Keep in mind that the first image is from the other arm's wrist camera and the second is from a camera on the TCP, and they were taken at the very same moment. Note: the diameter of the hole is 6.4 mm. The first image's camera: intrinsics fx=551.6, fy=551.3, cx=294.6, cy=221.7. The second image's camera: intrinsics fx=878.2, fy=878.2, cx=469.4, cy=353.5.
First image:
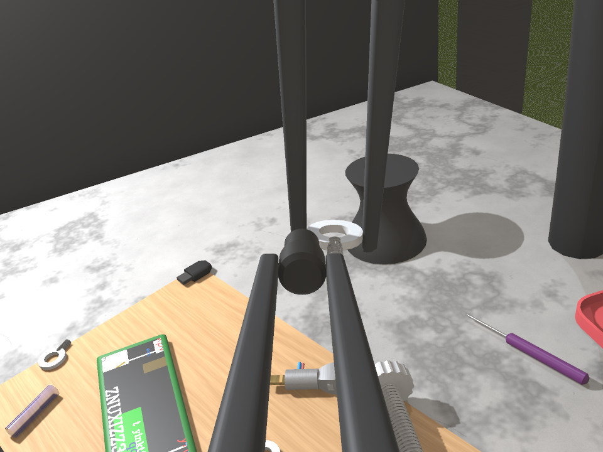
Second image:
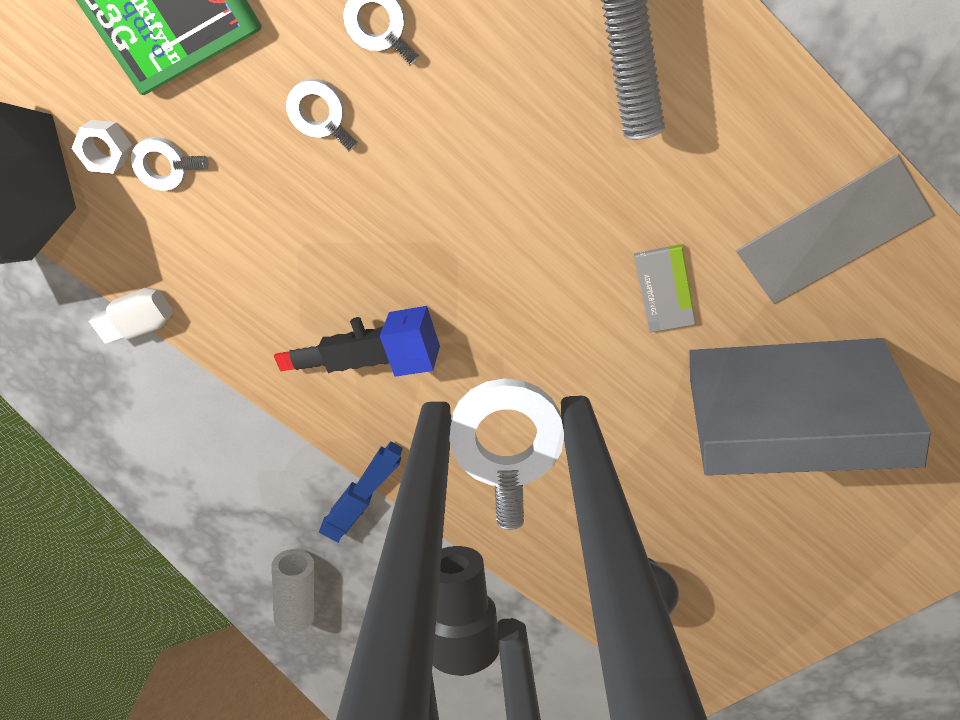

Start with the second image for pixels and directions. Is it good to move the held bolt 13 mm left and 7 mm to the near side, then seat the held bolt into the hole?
No. Swing the held bolt's rear end 3° left, pivoting on its leading end. Then make that move, and slide it straight in.
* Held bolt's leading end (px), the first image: [335, 258]
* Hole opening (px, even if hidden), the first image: [301, 244]
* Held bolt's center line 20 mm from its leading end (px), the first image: [334, 236]
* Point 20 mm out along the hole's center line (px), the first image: [301, 223]
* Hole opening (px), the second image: [452, 564]
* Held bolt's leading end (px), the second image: [510, 522]
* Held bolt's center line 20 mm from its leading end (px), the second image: [506, 439]
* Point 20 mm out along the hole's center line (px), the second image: [442, 480]
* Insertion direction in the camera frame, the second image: [0.10, 0.92, 0.38]
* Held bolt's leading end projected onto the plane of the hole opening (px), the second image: [511, 538]
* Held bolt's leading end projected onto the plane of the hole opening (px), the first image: [335, 263]
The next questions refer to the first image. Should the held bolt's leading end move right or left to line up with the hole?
Left
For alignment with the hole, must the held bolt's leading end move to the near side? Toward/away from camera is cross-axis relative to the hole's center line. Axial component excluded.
Yes
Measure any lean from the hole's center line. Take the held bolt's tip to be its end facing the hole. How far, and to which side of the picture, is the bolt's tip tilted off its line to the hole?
3° to the left
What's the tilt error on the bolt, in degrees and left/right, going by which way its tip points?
3° left
